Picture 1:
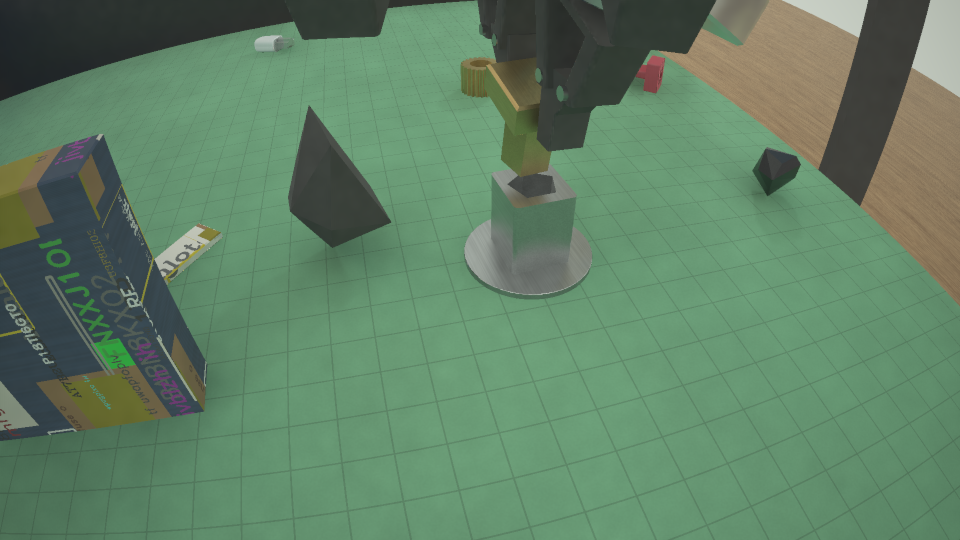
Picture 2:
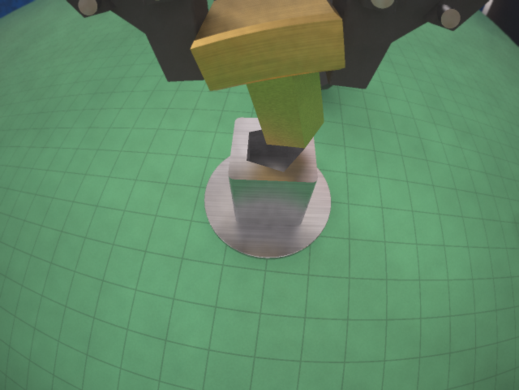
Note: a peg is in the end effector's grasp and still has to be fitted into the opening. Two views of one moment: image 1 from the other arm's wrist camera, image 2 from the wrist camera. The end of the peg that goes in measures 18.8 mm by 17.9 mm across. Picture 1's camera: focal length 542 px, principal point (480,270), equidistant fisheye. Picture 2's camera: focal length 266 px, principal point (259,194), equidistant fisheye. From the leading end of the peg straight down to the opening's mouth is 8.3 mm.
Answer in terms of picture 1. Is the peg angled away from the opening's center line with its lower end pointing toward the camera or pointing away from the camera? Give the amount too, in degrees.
Away, 14°

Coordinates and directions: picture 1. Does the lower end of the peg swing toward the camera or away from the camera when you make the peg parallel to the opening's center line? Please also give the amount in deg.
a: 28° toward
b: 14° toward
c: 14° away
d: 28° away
b

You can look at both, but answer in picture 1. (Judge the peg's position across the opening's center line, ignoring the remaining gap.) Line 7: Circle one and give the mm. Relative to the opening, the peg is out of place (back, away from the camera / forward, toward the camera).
Back, away from the camera, 4.2 mm

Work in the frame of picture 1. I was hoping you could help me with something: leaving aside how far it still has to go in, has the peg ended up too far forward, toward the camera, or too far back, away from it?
back

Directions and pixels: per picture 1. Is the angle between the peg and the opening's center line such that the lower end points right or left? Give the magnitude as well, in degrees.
Left, 5°

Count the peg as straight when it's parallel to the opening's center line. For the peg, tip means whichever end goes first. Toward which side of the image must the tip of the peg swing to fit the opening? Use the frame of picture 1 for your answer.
Right

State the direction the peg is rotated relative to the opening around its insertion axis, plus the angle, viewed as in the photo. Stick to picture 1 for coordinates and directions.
counterclockwise, 2°

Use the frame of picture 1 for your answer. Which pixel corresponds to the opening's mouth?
(533,184)

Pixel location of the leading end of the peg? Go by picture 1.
(525,160)

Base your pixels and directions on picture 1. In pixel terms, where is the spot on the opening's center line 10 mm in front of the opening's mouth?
(534,162)

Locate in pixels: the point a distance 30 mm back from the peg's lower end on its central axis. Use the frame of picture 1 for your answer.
(535,99)

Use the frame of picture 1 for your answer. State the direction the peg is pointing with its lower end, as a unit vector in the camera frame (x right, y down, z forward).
[-0.05, 0.57, 0.82]

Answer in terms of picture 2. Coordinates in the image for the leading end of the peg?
(292,126)

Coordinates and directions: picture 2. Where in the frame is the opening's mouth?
(273,146)

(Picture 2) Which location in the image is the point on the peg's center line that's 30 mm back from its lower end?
(271,38)

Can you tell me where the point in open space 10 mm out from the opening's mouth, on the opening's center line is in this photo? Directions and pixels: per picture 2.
(275,125)

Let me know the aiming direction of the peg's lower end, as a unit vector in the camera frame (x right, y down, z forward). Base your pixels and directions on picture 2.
[0.24, 0.51, 0.83]

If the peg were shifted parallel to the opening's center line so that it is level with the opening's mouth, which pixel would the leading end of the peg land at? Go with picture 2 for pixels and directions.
(289,144)

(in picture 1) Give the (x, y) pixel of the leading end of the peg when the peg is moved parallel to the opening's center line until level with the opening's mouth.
(524,178)
